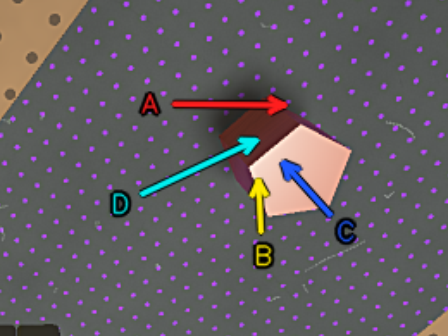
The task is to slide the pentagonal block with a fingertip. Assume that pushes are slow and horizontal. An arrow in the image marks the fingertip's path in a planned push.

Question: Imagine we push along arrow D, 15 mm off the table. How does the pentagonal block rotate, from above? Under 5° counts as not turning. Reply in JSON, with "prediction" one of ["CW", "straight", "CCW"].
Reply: {"prediction": "CW"}
